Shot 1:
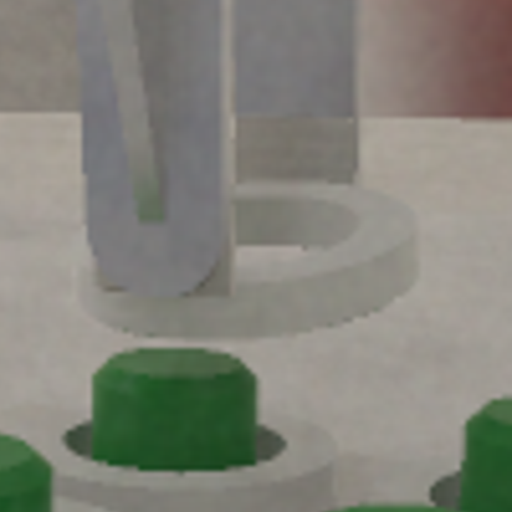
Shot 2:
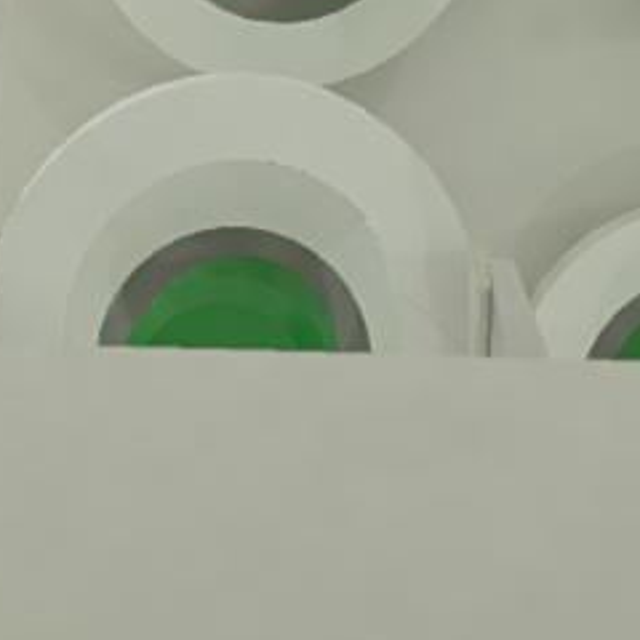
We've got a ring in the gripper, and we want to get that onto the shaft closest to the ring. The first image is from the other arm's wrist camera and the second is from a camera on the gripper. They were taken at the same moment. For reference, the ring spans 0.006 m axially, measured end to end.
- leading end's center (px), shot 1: (247, 280)
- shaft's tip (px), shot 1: (176, 361)
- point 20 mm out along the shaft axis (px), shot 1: (180, 200)
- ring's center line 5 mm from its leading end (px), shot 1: (244, 240)
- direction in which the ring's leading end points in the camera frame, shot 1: [0.11, 0.96, 0.26]
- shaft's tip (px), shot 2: (221, 391)
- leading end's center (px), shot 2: (232, 309)
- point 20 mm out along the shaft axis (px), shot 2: (190, 453)
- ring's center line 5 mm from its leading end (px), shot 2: (235, 323)
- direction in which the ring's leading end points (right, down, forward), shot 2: [-0.18, 0.00, 0.98]
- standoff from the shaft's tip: 11.3 mm
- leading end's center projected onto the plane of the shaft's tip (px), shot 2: (246, 285)
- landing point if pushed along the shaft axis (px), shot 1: (244, 373)
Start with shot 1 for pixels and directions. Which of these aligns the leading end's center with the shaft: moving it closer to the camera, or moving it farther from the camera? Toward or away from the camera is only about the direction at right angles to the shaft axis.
farther
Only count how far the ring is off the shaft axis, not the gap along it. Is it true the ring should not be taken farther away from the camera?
No
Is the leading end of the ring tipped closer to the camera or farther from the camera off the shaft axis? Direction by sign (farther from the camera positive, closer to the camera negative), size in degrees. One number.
8
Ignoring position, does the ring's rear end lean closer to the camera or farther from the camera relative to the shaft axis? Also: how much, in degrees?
closer, 8°
